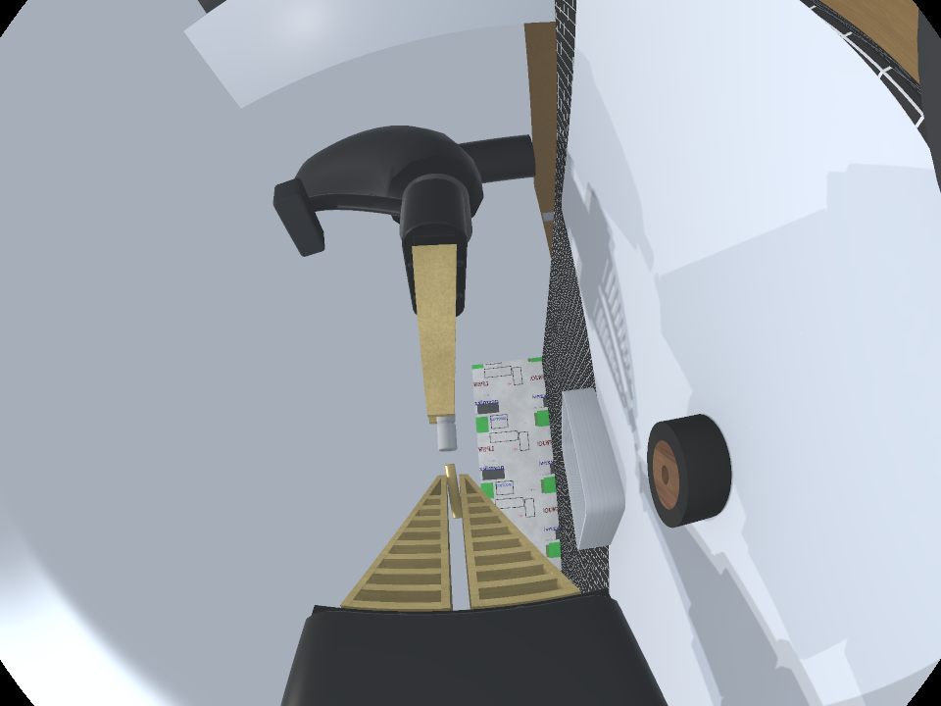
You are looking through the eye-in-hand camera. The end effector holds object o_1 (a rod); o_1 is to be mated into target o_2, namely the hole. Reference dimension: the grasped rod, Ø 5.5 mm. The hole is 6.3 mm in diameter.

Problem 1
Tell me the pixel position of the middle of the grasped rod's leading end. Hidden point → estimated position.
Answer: [449, 464]
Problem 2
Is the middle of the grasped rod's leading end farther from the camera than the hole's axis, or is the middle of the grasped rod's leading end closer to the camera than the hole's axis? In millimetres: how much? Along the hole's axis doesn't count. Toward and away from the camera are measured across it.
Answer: Hard to tell from this view: somewhere between 3.0 mm closer and 9.0 mm farther. A closer look or another angle would help.
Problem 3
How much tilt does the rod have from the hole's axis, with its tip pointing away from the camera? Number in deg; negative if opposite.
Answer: -7
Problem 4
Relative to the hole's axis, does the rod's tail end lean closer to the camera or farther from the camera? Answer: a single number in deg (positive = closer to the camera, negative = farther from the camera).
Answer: -7
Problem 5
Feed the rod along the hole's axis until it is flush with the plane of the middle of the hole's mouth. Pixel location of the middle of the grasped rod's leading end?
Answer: [448, 450]
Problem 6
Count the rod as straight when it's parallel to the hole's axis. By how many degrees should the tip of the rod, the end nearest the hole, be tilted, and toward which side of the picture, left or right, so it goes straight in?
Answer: 5° to the right
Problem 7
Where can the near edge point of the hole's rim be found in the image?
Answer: [447, 448]
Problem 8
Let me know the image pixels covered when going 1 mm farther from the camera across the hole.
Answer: 0.4
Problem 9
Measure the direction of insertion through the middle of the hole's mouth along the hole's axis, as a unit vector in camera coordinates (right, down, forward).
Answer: [-0.07, -0.89, 0.45]
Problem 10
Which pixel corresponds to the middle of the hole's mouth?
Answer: [447, 450]
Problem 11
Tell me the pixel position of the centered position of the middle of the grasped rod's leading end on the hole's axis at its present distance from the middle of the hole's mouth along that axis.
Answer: [448, 463]
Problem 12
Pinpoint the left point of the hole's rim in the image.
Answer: [441, 450]
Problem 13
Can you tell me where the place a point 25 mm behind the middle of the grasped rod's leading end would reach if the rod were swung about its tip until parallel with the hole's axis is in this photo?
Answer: [452, 512]
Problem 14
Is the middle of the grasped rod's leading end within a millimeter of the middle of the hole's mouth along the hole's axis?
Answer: No
